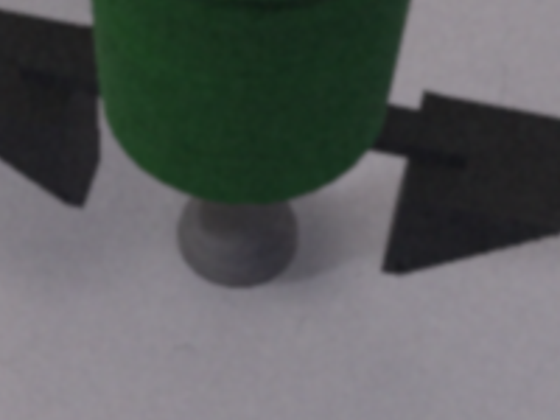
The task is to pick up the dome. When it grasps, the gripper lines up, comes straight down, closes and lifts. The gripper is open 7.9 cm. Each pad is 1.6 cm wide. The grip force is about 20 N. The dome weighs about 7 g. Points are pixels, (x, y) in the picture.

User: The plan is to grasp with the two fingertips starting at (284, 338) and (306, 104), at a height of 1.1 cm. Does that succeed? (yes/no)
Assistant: no
